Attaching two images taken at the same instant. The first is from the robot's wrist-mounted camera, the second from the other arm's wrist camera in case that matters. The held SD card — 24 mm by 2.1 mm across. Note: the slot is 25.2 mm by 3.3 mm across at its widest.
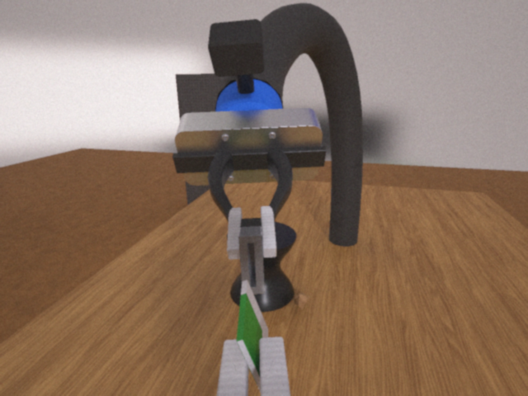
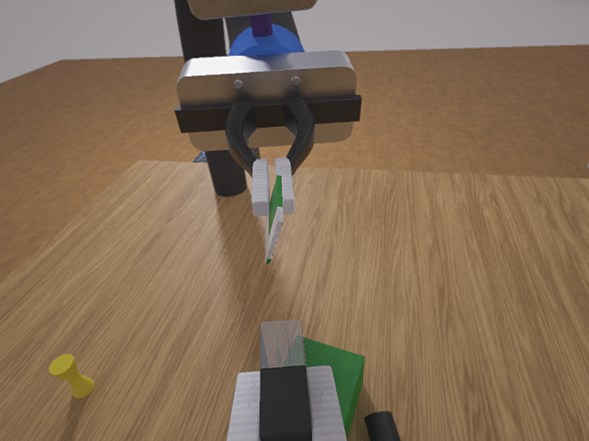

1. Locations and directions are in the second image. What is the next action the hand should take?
Tilt the held SD card's back end 3 deg towards the camera, pivoting on its leading end. Turn it 17 deg clockwise, as seen from its back end. Shift the held SD card 2.3 mm right and 3.6 mm away from the camera. Then slide it straight in.
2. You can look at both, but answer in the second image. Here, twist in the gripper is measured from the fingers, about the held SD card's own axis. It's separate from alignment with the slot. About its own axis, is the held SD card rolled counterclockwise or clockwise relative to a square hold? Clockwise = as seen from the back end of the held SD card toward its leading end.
Counterclockwise
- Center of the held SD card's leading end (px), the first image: [255, 305]
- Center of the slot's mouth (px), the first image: [251, 265]
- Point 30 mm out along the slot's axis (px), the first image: [251, 296]
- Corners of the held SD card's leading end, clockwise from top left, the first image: [242, 281], [247, 279], [267, 328], [263, 329]
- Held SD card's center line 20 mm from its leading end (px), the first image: [254, 342]
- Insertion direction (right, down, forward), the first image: [-0.03, -0.26, 0.97]
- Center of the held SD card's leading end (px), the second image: [273, 243]
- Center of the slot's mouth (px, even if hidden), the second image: [284, 348]
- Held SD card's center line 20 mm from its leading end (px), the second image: [273, 212]
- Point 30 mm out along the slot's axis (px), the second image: [280, 274]
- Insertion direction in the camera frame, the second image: [0.07, 0.69, -0.72]
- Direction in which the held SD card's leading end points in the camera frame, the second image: [0.05, 0.66, -0.75]
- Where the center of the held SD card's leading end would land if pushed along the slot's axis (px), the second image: [276, 342]
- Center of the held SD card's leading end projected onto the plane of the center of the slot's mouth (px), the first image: [255, 259]
